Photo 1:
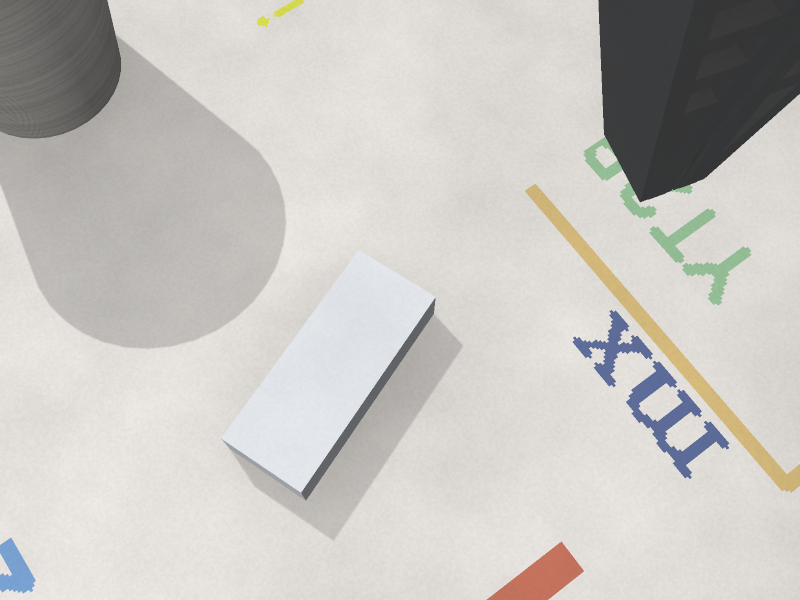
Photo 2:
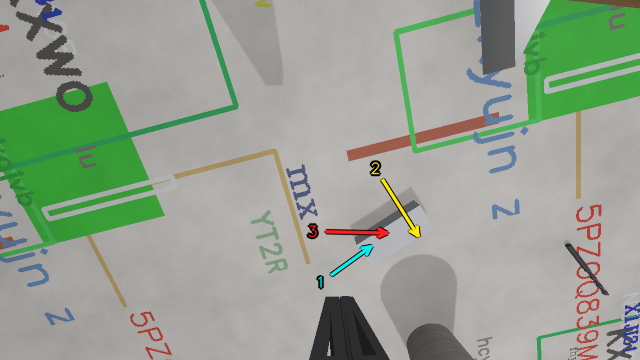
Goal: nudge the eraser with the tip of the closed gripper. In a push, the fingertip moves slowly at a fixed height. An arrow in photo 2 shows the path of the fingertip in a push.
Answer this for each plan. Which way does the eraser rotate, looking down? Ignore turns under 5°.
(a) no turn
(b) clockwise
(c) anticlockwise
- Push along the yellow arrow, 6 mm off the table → b
